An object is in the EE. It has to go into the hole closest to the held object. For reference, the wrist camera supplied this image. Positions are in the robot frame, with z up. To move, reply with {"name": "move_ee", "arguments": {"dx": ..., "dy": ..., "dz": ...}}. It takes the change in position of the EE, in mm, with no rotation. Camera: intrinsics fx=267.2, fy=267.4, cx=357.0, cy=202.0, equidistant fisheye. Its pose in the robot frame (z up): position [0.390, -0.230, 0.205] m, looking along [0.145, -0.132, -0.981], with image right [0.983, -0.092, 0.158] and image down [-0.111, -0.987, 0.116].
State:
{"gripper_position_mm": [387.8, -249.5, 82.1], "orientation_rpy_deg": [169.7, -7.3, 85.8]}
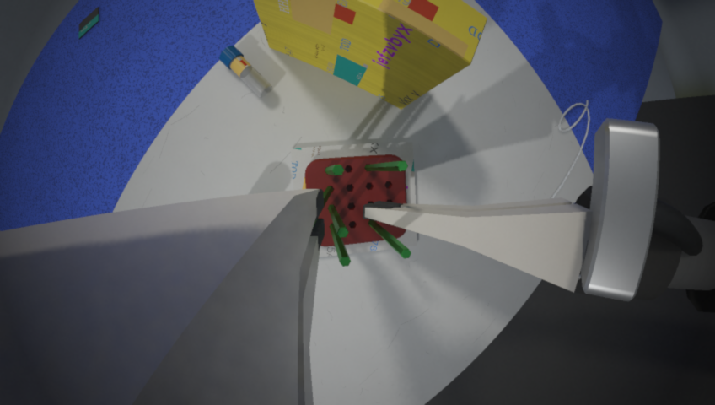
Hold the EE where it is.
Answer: {"name": "move_ee", "arguments": {"dx": 0.0, "dy": 0.0, "dz": 0.0}}
